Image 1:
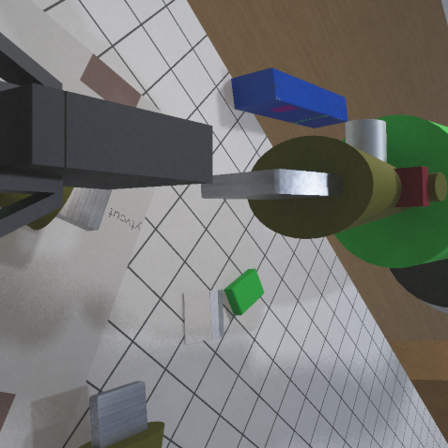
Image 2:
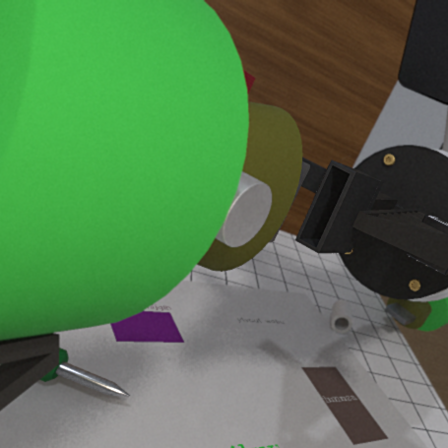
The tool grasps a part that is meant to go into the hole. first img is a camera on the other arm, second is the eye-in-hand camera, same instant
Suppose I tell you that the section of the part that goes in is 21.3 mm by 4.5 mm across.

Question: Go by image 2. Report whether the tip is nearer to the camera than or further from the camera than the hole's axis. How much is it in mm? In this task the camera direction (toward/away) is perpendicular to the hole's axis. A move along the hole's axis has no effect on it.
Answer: further, 2.5 mm
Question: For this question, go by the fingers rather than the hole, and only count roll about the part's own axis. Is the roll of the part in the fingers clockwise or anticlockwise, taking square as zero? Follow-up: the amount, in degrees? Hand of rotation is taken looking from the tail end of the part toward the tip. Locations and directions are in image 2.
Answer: clockwise, 25.6°
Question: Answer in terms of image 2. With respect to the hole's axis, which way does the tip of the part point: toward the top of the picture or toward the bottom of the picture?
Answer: down
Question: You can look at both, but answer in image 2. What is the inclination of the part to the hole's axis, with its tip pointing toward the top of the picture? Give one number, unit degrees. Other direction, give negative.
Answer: -2.8
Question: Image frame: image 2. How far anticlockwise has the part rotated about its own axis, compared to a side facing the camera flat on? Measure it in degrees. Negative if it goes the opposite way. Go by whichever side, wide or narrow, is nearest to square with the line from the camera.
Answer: -11.7
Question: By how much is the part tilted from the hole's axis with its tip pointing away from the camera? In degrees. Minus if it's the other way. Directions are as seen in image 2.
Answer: 3.1
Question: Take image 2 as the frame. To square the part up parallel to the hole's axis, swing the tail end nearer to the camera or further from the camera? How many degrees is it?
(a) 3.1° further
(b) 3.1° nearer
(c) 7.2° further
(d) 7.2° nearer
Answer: a
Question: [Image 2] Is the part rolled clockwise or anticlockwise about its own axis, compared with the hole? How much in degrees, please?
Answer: clockwise, 0.4°
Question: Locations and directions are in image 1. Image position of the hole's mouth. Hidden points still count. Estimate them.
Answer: (158, 160)
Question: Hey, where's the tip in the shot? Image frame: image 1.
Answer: (235, 184)
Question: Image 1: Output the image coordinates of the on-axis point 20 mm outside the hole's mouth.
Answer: (249, 173)
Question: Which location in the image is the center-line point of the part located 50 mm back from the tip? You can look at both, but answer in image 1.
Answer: (377, 191)
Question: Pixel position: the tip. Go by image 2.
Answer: (285, 200)
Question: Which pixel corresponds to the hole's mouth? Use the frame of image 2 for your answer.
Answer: (324, 206)
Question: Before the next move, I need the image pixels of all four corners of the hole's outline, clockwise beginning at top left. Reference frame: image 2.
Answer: (332, 165), (350, 174), (316, 247), (299, 238)
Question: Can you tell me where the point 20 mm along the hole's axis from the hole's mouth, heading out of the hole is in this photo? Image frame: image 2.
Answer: (288, 200)
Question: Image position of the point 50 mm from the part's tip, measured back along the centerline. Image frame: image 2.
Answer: (135, 159)
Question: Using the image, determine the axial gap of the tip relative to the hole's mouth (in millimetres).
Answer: 17.2 mm
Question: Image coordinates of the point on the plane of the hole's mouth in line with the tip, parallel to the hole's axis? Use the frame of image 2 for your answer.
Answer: (316, 205)
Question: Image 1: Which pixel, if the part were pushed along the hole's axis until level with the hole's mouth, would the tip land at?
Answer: (154, 175)
